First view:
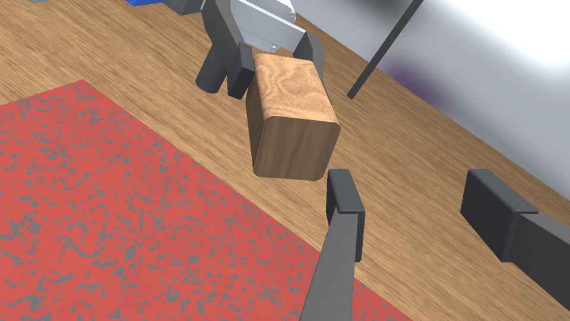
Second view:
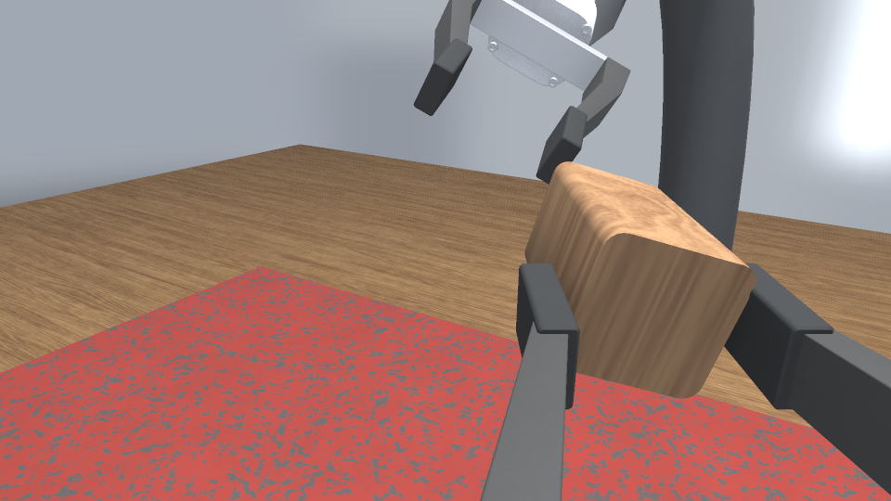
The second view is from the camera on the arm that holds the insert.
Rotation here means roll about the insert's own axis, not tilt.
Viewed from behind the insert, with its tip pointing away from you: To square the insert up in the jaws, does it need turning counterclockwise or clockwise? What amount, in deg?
16 degrees counterclockwise

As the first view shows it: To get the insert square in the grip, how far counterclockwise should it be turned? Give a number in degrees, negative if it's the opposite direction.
-16

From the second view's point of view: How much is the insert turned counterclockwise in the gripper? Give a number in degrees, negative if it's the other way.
-16

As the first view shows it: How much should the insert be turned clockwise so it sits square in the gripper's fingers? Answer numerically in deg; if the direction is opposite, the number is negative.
16
